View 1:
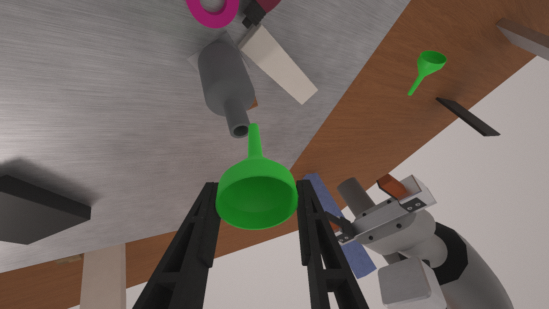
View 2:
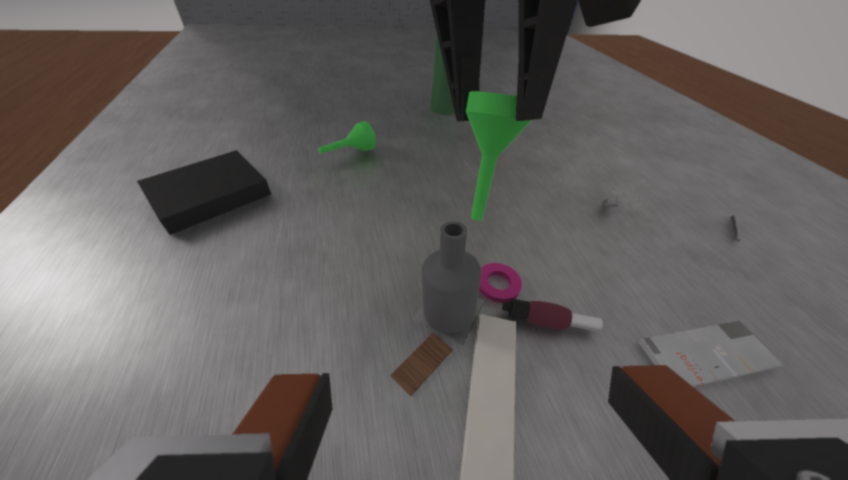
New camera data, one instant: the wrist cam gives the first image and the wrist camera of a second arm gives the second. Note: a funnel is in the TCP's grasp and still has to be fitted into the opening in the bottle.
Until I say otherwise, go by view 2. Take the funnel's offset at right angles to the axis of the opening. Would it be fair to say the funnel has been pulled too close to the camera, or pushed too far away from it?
pushed
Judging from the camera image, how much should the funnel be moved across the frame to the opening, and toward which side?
13.8 mm toward the left
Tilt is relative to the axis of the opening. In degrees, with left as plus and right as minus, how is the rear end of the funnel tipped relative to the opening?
-6°
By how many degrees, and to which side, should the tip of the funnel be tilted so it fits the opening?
6° to the right
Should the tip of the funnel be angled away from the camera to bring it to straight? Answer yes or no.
yes
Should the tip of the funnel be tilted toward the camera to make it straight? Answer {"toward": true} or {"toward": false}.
{"toward": false}
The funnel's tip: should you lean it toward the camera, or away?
away
